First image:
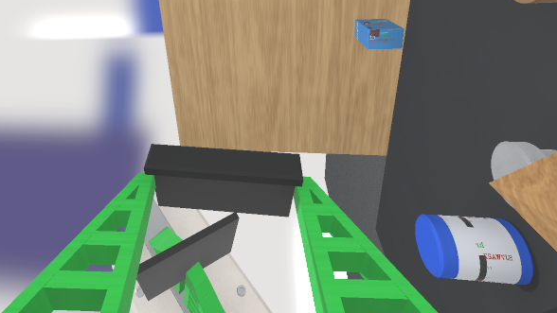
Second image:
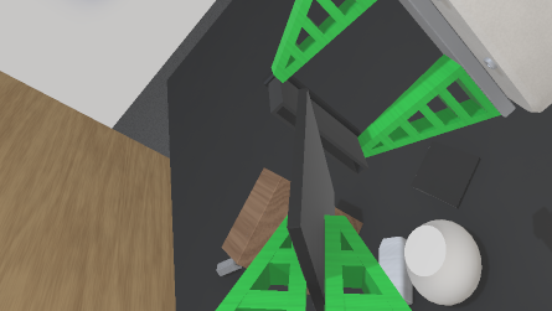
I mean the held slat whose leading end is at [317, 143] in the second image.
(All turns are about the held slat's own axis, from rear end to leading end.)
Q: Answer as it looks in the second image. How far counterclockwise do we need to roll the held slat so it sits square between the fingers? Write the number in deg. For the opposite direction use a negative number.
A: -12
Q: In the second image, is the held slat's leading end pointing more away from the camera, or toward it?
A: Away
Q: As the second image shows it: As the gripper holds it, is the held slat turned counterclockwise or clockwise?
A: Counterclockwise
